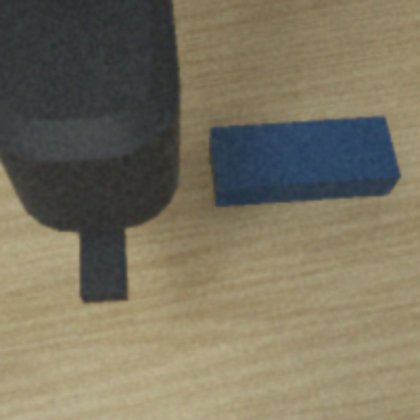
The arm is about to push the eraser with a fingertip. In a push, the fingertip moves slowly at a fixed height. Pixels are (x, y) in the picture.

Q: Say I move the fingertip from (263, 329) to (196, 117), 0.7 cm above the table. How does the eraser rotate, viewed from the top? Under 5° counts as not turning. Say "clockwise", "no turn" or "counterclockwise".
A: clockwise
